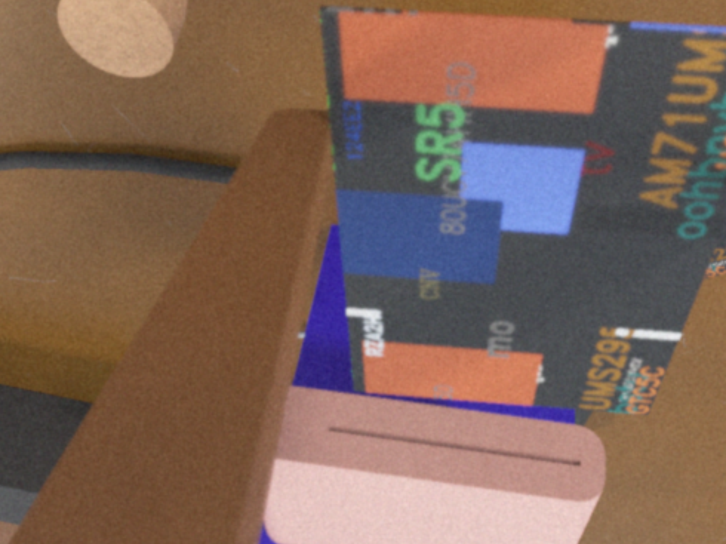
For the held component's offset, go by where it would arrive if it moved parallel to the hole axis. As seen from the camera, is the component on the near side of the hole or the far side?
near
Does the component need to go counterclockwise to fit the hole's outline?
No
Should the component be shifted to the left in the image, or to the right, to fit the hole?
It should be shifted to the left.
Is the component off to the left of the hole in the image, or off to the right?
It's off to the right.
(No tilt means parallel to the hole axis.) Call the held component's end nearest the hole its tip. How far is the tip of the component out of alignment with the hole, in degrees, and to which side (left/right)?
2 degrees, right
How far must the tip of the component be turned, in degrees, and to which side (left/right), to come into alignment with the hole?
2 degrees, left
